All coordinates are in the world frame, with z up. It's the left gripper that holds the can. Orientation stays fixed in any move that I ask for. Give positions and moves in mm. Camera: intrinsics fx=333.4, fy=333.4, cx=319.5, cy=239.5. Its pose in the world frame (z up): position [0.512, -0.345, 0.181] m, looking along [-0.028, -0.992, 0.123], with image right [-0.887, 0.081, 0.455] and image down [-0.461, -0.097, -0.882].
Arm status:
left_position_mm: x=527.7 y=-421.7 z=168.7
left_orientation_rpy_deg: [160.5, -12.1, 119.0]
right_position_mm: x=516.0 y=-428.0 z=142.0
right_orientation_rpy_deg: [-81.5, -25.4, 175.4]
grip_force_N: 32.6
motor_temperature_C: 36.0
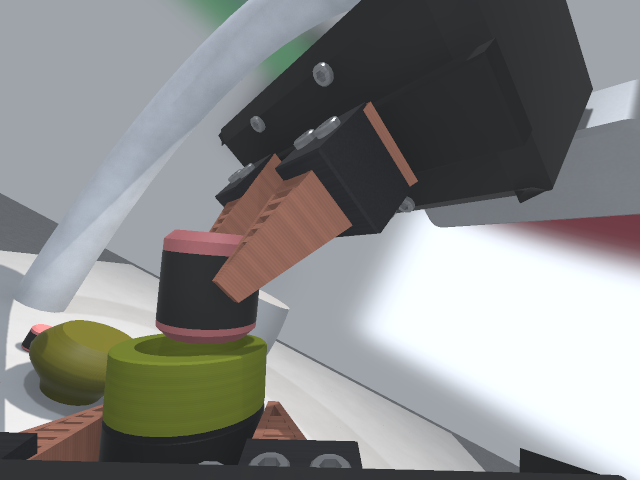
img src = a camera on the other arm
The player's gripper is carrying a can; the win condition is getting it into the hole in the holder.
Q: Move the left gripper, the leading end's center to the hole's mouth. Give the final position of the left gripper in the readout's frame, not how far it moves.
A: x=528.6 y=-418.5 z=166.3

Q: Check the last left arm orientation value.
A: [160.5, -12.1, 119.0]

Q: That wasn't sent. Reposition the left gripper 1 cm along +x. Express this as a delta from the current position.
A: x=10.0 y=0.0 z=0.0
